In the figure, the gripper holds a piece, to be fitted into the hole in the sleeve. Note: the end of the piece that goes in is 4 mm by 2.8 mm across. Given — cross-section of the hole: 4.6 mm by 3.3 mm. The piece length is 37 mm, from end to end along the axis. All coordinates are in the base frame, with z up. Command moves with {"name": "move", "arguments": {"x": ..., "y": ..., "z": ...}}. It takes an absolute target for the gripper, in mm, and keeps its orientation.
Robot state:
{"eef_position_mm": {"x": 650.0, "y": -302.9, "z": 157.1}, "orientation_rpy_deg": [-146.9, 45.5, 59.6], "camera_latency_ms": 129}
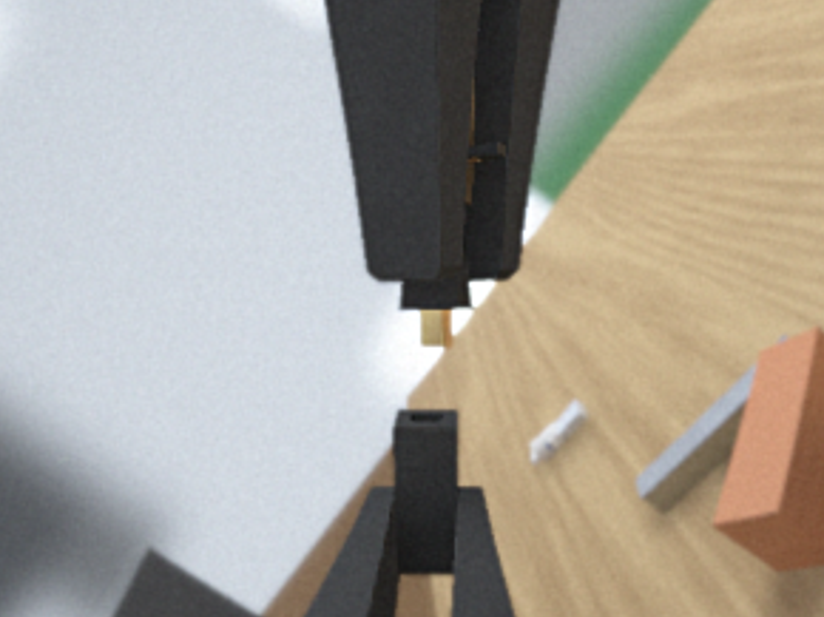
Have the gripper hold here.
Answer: {"name": "move", "arguments": {"x": 650.0, "y": -302.9, "z": 157.1}}
